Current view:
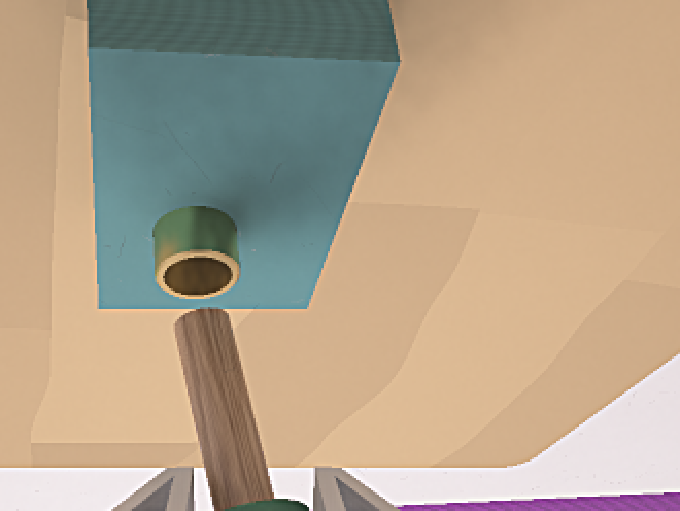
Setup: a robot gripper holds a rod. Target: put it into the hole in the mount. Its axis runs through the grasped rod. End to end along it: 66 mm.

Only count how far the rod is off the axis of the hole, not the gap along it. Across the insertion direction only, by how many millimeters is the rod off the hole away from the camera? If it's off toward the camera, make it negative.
-3.2 mm

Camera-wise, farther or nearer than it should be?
Nearer

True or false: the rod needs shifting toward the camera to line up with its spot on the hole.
False

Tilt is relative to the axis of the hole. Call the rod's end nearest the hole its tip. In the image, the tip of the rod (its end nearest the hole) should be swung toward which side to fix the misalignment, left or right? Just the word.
right

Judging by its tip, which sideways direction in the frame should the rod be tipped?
Right

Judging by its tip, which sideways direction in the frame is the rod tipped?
Left
